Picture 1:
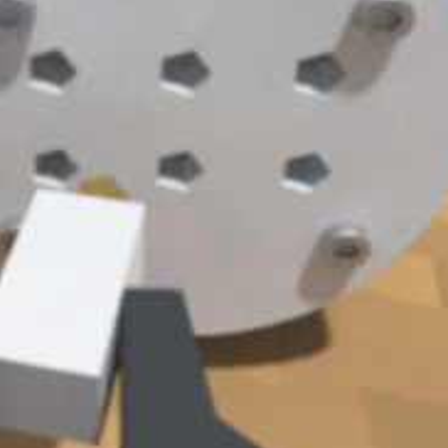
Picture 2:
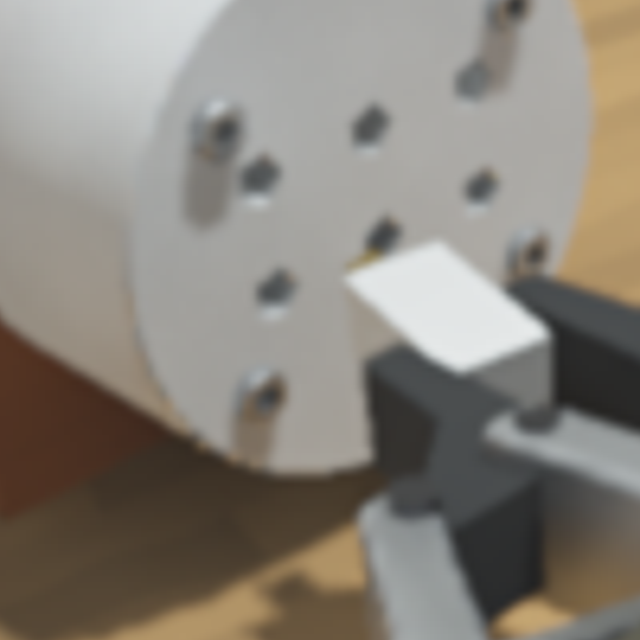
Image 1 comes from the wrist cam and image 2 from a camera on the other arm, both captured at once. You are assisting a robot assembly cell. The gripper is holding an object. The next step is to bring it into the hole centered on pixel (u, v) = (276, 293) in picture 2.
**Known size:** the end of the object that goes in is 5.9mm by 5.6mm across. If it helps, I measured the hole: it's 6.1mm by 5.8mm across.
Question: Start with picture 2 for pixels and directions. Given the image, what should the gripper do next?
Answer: Tilt the object's back end 10.3° up in the image and 5.6° away from the camera, pivoting on its tip. Move the object 0.6 cm down in the image and 0.3 cm towards the camera. Then guide it straight in.
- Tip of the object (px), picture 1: (103, 193)
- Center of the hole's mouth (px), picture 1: (54, 168)
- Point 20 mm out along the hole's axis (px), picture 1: (40, 286)
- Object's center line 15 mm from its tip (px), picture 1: (70, 293)
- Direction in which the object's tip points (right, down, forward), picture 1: [0.23, -0.51, 0.83]
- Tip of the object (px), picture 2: (366, 273)
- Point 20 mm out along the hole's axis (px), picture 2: (397, 355)
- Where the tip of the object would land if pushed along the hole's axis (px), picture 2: (318, 250)
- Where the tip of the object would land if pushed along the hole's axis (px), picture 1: (105, 151)

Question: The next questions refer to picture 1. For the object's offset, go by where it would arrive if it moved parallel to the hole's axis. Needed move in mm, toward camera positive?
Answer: -3 mm

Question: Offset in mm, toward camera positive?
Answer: 3 mm

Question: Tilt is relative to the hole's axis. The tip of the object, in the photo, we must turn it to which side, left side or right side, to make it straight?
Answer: left

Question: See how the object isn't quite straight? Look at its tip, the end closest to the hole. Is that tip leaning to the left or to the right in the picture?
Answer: Right
